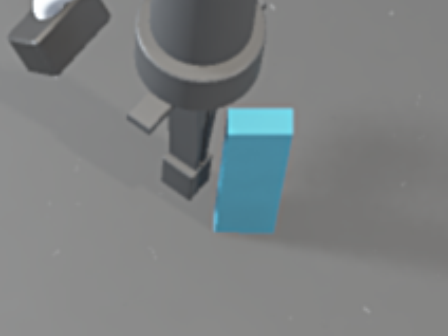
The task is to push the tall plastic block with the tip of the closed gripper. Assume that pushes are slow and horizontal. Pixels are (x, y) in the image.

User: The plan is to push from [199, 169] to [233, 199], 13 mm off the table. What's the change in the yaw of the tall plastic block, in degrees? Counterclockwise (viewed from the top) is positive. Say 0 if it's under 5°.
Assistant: 25
